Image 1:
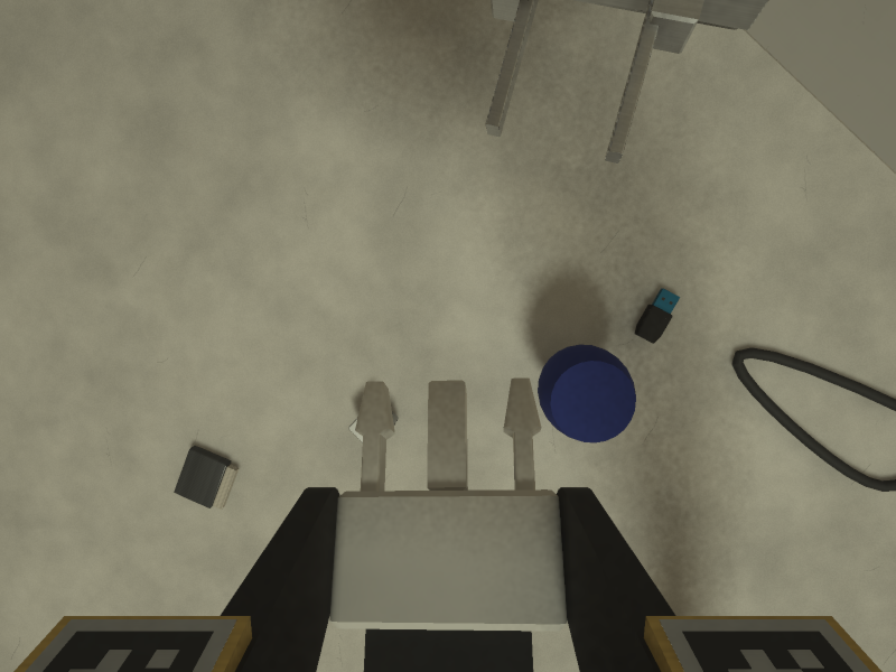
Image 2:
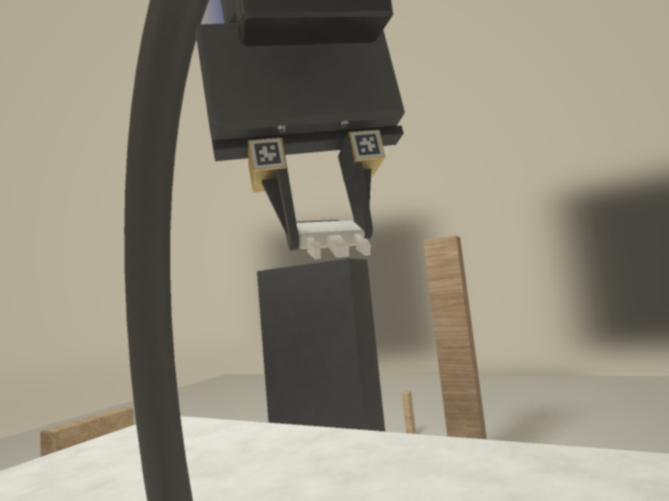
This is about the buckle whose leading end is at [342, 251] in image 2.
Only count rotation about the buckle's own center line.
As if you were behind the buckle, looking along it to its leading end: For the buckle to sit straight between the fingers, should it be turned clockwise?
Yes
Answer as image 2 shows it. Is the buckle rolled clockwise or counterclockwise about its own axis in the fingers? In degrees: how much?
Clockwise, 4.8°
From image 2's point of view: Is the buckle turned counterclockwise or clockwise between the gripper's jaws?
Clockwise
